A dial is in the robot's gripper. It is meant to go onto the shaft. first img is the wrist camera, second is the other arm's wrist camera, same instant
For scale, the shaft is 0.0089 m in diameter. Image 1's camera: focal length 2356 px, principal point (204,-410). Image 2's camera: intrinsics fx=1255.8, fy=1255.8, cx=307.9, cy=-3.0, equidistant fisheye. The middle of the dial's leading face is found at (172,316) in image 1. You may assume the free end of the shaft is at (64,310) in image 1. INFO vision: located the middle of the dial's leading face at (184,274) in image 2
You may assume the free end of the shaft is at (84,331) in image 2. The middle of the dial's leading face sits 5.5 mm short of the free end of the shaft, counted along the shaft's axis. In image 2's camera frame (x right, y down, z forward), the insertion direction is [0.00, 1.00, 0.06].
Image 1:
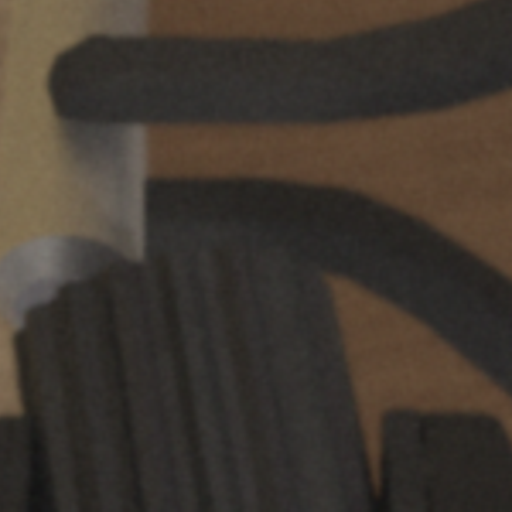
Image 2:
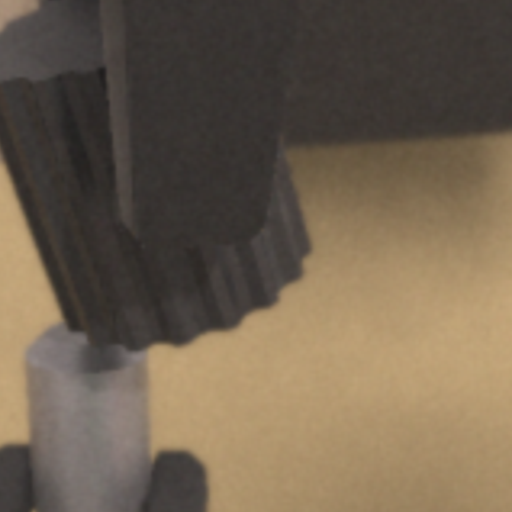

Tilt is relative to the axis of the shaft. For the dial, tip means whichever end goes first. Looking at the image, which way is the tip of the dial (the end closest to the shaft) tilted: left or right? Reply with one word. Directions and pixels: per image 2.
right
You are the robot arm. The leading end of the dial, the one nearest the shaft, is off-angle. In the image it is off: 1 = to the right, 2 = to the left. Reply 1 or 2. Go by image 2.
1
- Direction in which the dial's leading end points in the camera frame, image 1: [-0.18, -0.76, 0.62]
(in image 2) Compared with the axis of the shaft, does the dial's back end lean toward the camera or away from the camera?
Toward
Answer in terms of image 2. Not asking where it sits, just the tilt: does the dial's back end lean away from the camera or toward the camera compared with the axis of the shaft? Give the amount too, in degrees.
13 deg toward
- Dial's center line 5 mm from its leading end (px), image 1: (187,407)
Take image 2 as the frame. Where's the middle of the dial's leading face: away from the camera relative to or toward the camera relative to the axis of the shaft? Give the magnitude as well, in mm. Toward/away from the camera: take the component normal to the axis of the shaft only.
5.0 mm toward
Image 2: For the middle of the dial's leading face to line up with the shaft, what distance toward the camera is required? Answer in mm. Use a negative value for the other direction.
-5.0
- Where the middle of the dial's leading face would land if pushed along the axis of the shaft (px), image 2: (186,352)
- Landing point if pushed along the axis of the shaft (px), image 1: (172,237)
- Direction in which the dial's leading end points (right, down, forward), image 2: [0.24, 0.92, 0.31]
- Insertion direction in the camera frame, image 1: [-0.01, -0.54, 0.84]
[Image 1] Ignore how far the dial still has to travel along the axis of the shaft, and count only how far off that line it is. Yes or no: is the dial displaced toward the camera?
Yes
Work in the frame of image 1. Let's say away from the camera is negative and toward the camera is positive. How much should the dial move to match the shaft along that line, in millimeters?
-6.2 mm
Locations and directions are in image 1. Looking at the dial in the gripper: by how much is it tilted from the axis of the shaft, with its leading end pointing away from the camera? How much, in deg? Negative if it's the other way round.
-18
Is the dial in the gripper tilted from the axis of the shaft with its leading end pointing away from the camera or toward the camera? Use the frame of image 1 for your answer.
Toward
